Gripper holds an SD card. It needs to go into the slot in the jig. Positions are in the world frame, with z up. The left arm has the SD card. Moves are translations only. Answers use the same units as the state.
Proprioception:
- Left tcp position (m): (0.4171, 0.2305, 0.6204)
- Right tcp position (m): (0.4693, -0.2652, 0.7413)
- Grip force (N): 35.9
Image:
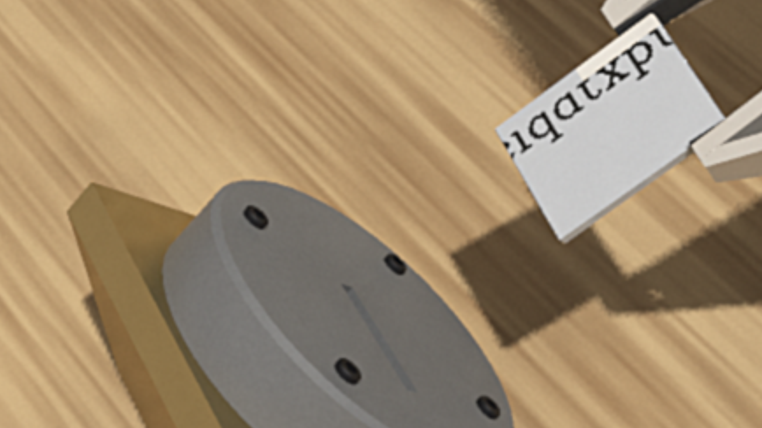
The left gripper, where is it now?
(0.4171, 0.2305, 0.6204)
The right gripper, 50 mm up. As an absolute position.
(0.4693, -0.2652, 0.7913)
